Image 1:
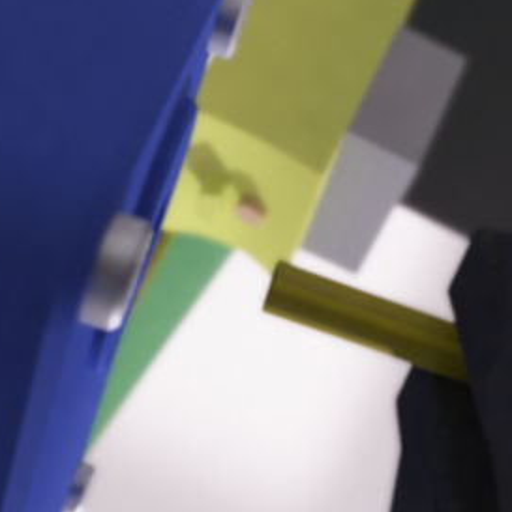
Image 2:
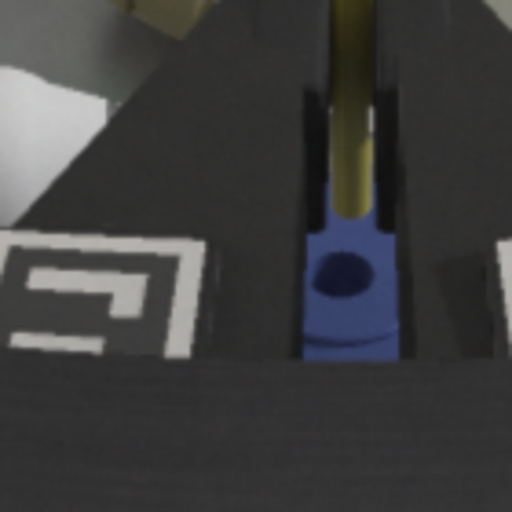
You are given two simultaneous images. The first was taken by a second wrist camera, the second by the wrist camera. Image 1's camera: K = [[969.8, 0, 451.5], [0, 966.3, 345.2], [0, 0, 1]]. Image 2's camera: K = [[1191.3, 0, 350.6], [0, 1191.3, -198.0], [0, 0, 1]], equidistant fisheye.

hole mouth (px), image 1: [152, 239]
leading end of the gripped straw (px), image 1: [270, 285]
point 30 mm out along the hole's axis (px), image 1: [510, 365]
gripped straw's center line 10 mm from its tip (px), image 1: [386, 326]
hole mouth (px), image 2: [340, 274]
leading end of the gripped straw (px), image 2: [351, 206]
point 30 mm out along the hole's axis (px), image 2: [339, 75]
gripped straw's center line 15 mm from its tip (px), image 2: [351, 105]
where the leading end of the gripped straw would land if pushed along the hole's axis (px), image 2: [351, 263]
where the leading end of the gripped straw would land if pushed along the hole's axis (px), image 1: [151, 244]
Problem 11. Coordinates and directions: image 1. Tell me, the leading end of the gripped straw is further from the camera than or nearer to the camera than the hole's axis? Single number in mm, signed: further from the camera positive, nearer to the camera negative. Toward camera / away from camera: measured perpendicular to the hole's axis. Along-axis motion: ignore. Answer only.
2
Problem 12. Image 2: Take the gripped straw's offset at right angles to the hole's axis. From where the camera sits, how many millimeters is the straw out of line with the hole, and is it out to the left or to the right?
1 mm, to the right
